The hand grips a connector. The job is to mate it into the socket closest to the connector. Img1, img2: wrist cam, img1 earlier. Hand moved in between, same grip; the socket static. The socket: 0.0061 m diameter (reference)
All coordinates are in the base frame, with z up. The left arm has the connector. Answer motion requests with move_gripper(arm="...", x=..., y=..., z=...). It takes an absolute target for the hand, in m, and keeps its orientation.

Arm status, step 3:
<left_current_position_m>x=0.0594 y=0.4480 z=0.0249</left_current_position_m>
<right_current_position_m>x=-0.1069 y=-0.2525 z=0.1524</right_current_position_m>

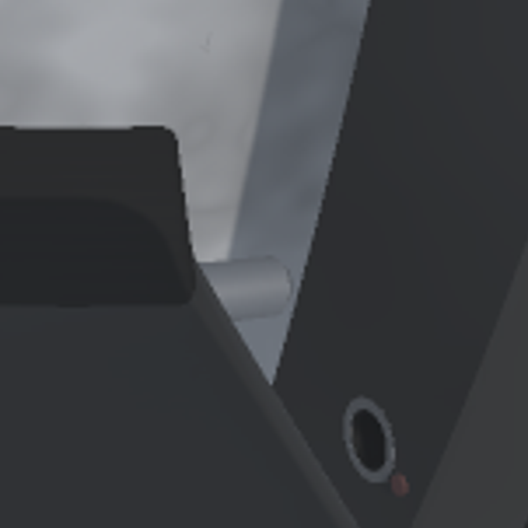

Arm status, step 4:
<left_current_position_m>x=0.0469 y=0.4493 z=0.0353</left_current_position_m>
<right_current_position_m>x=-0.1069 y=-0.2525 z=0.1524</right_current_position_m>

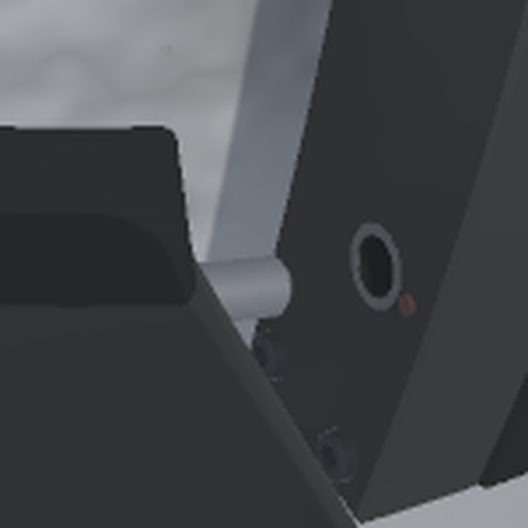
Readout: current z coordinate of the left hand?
0.0353
